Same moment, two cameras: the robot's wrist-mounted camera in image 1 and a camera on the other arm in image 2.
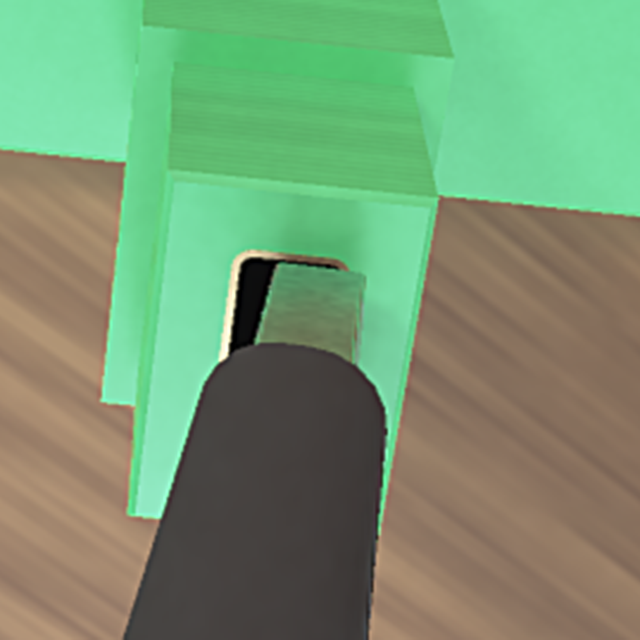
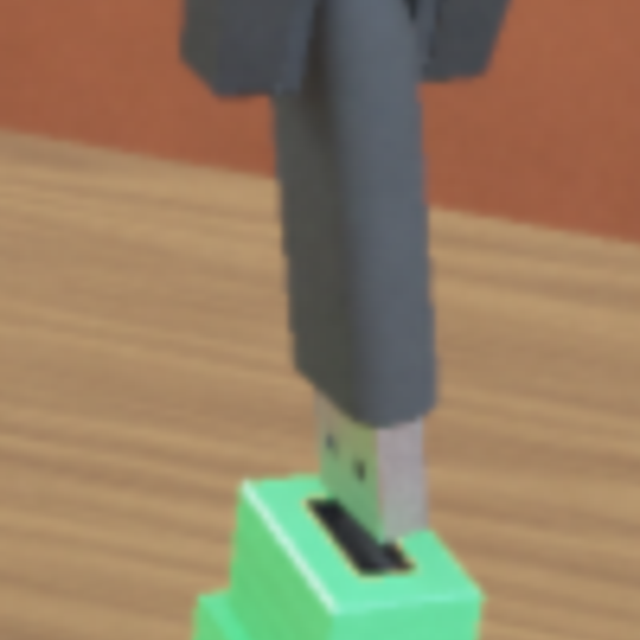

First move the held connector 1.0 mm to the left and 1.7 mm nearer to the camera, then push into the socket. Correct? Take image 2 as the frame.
Not yet. Tilt the held connector's back end 10° to the right, pivoting on its tip. Turn it 4° clockwise, as seen from its back end. Then make that move, and slide it straight in.

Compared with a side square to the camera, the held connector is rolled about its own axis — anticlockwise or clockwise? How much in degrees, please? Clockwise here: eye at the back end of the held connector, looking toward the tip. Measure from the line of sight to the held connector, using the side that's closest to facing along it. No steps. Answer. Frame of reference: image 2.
25° anticlockwise
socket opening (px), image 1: (277, 367)
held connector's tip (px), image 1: (313, 374)
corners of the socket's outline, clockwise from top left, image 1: (240, 254), (344, 265), (311, 474), (212, 464)
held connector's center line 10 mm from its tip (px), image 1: (291, 483)
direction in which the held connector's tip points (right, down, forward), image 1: [0.18, -0.26, 0.95]
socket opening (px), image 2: (359, 535)
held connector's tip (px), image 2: (374, 508)
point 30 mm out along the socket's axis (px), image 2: (400, 225)
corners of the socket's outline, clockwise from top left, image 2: (302, 500), (357, 494), (417, 571), (360, 578)
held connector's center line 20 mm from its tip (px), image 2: (358, 302)
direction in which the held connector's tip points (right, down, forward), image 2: [0.14, 0.89, 0.43]
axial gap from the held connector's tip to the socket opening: 1.9 mm
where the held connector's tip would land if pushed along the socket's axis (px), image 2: (371, 526)
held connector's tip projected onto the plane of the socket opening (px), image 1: (311, 352)

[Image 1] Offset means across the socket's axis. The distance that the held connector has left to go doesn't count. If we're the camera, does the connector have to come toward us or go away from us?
away from us

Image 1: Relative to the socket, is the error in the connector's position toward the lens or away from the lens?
Toward the lens
